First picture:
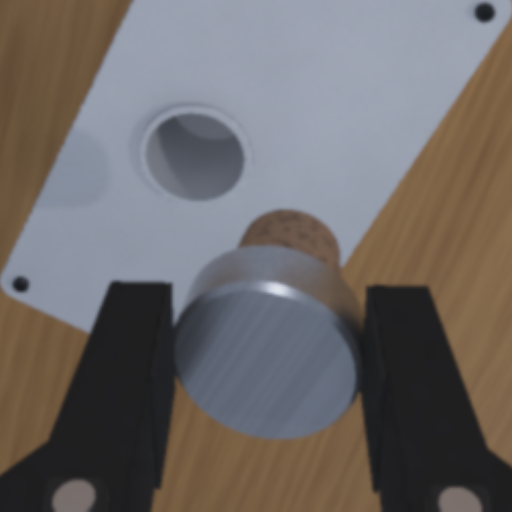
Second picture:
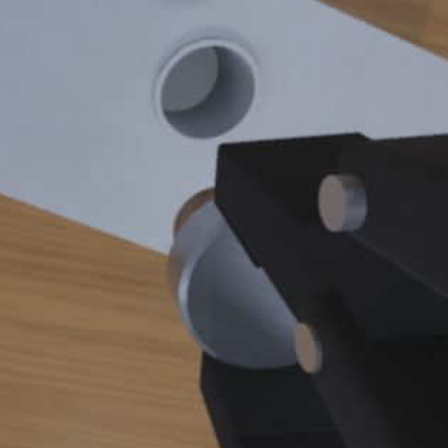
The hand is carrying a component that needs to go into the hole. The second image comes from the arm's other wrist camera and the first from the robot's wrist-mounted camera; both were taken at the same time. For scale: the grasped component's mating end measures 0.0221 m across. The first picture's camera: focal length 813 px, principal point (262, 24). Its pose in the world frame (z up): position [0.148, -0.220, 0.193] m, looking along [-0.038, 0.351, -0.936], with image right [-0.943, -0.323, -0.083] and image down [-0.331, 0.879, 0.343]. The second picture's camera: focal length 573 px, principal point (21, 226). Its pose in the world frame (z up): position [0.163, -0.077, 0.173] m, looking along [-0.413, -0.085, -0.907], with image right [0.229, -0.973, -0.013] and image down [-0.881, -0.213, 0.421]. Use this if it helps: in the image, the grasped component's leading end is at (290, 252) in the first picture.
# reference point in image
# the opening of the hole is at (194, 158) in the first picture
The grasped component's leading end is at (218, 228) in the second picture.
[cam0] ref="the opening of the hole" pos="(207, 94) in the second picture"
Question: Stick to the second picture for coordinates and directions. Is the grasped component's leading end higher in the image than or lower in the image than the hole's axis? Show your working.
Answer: Leading end at (218, 228), hole at (207, 94)
Gap along the axis ≈ 26.8 mm
Pushed straight in, it lands at (186, 184)
Its miss has a component of 91.1 px down in the image
Scale that way ≈ 3.94 px/mm
Offset = 91.1 / 3.94 = 23.1 mm
So: lower
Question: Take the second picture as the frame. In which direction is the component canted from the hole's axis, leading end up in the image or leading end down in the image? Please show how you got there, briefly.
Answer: Leading end at (218, 228)
30 mm back along its center line: (274, 290)
If it were straight, that would be at (271, 305)
The difference has a component of 14.3 px up in the image
At about 5.27 px/mm, that's 14.3 / 5.27 = 2.7 mm
Its rear end leans asin(2.7 / 30) = 5° that way, so its leading end points down in the image
So: down
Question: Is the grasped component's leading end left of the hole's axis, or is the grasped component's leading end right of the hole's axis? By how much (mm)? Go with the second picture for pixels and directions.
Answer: 2.1 mm left
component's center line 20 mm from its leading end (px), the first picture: (274, 322)
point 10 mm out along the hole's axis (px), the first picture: (187, 181)
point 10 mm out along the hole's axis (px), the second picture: (220, 103)
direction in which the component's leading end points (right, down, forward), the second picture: [0.02, -0.34, 0.94]
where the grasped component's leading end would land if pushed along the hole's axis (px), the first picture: (296, 179)
